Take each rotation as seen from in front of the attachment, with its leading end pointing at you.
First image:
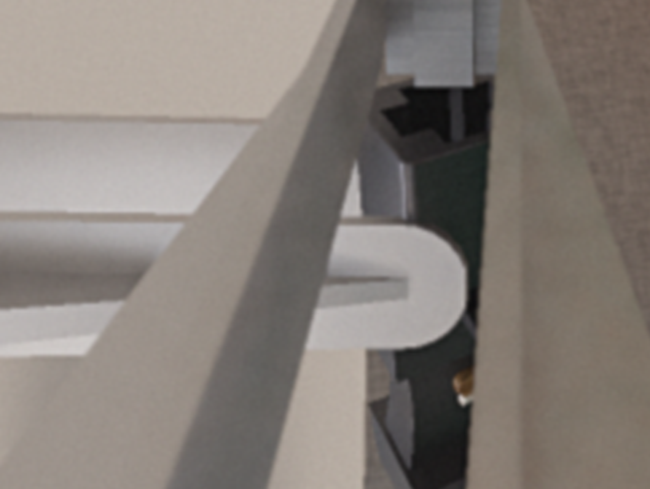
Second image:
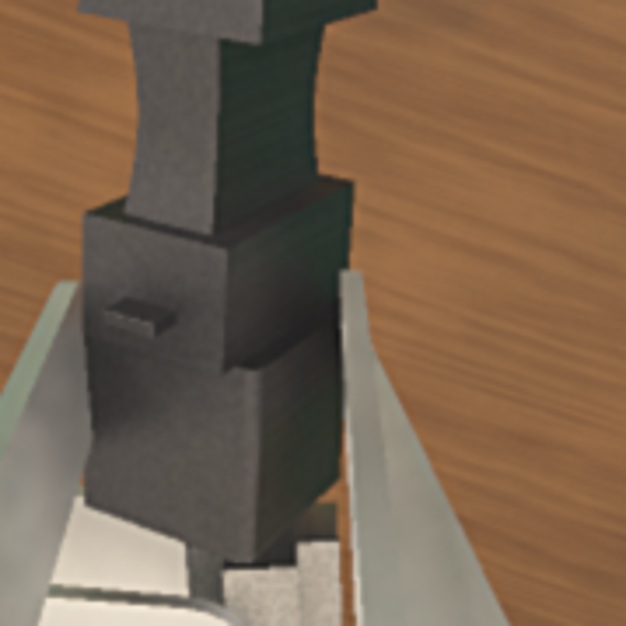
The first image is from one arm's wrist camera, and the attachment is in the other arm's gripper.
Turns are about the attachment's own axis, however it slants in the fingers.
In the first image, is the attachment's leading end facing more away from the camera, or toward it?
toward
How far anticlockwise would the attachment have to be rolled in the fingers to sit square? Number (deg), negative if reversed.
-28.9
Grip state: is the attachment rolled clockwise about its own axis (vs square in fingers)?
no
